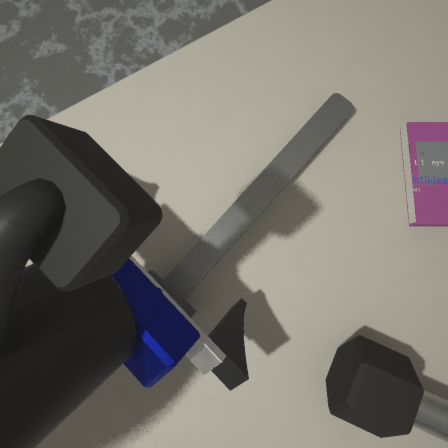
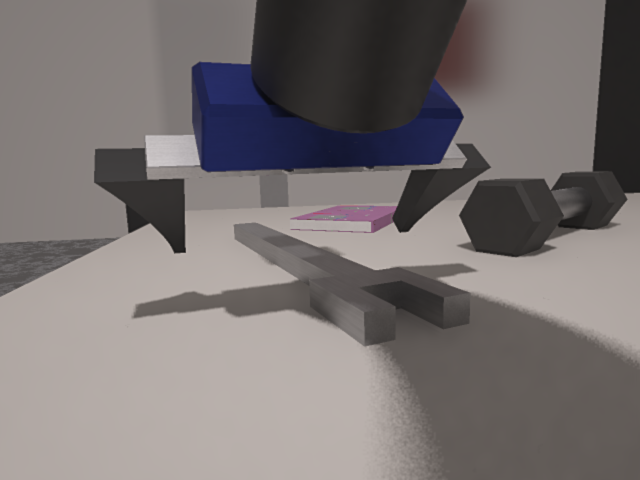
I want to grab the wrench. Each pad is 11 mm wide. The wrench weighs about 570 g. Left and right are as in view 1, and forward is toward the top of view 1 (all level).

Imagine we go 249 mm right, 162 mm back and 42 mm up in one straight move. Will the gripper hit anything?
Yes.
